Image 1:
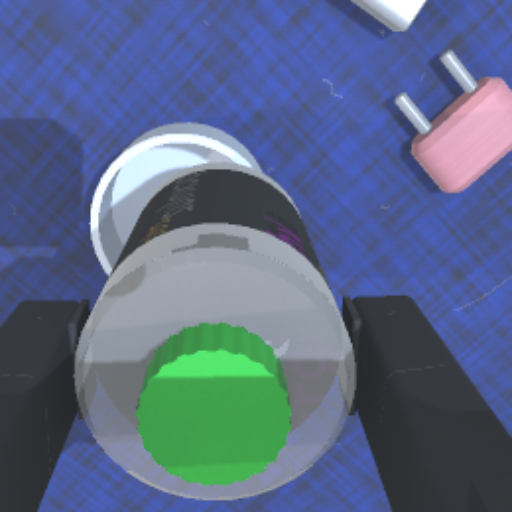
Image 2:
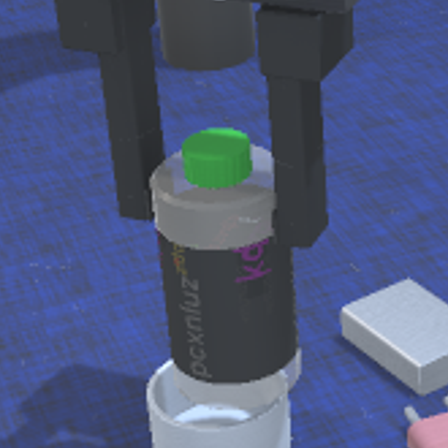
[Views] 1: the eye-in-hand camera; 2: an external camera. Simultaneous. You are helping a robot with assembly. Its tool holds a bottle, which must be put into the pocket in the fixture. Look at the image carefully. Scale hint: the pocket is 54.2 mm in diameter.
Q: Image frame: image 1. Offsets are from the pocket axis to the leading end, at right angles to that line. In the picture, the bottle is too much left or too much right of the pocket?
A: Too much right

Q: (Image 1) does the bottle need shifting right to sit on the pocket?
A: no

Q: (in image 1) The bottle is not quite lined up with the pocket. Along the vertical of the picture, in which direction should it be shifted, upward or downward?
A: Upward

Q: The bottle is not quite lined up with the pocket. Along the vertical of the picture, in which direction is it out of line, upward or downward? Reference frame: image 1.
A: Downward

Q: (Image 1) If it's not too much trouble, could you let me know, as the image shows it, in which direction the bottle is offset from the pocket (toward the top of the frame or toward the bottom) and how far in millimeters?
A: Toward the bottom of the frame, 3.1 mm
